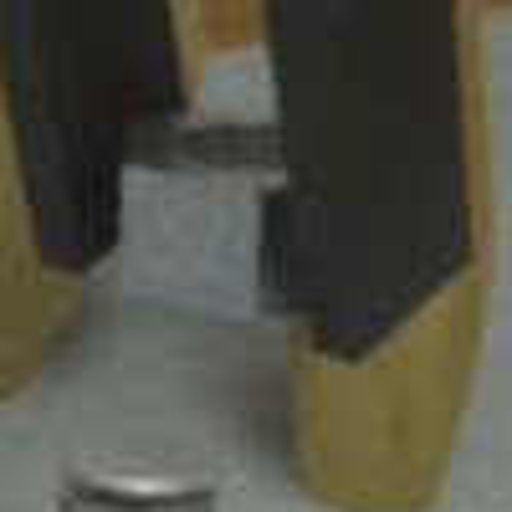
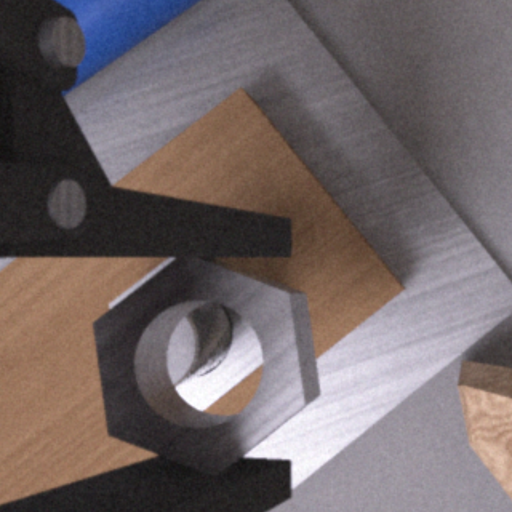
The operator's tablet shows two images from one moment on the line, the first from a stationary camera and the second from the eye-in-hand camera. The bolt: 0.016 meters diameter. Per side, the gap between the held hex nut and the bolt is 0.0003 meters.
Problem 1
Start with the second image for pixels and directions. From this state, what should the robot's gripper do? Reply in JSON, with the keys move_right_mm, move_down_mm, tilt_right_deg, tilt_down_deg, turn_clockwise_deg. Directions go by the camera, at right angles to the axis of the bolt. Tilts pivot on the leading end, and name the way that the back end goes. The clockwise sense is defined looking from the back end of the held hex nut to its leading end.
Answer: {"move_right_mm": -14.9, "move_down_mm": -0.4, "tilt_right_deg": 3, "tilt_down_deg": 2, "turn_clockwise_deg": 0}
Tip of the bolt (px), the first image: [141, 457]
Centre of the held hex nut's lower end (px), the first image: [250, 277]
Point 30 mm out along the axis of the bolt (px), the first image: [167, 162]
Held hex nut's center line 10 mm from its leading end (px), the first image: [253, 180]
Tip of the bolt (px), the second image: [148, 345]
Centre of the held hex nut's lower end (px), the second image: [225, 357]
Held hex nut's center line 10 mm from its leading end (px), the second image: [206, 362]
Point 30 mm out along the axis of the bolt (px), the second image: [84, 366]
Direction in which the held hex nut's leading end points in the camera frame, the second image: [-0.04, 0.04, 1.00]
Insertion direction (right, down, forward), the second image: [-0.10, 0.00, 1.00]
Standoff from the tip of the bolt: 15.7 mm
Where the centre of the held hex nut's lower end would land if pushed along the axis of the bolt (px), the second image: [244, 347]
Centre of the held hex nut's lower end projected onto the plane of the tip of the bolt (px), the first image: [236, 426]
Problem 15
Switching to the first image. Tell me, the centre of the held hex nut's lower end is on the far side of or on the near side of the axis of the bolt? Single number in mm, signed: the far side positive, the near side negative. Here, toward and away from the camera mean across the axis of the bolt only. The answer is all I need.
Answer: 11.8
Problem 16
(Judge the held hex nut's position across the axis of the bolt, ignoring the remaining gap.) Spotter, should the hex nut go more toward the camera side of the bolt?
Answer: Yes
